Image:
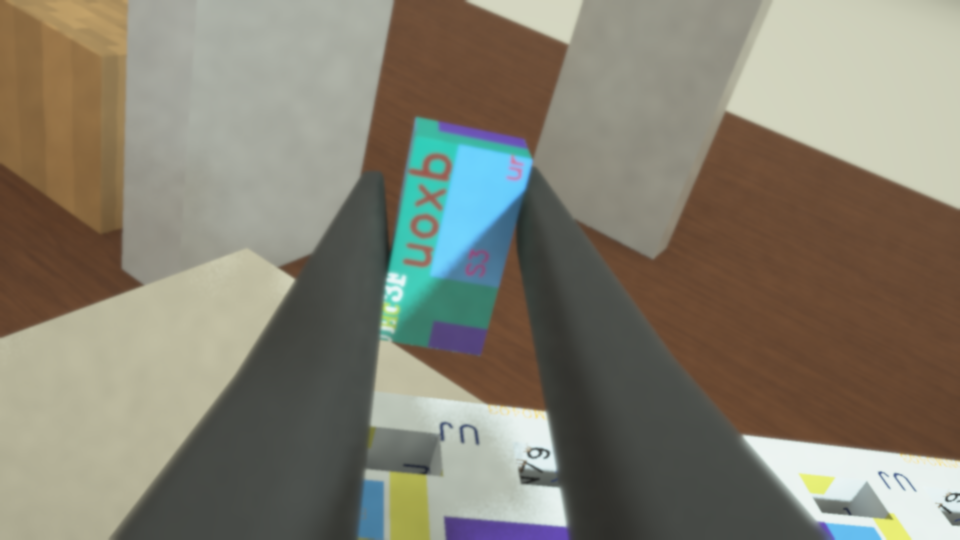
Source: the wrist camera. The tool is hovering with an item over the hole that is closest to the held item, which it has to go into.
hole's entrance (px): (394, 449)

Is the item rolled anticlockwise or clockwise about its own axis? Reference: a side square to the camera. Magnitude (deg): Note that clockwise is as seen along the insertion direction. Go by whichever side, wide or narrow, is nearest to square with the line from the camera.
7 degrees anticlockwise

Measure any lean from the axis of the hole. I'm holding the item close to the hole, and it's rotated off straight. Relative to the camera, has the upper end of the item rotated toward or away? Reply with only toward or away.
away
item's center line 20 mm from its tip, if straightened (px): (454, 234)
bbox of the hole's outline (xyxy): [345, 423, 443, 476]

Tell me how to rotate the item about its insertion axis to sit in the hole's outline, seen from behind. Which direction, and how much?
Counterclockwise, 4 degrees

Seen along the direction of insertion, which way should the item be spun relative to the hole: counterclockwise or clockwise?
It should be spun counterclockwise.
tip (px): (428, 331)
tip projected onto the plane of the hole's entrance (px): (393, 461)
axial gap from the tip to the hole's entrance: 32.2 mm
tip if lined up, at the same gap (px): (429, 321)
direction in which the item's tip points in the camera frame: [-0.23, 0.88, 0.41]
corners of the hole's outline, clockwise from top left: (347, 423), (439, 433), (443, 476), (345, 467)

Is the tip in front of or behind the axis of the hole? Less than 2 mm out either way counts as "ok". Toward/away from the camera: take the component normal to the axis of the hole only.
in front

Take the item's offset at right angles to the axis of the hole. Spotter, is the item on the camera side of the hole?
Yes

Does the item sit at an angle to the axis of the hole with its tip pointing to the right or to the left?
right
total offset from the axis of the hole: 3.2 mm
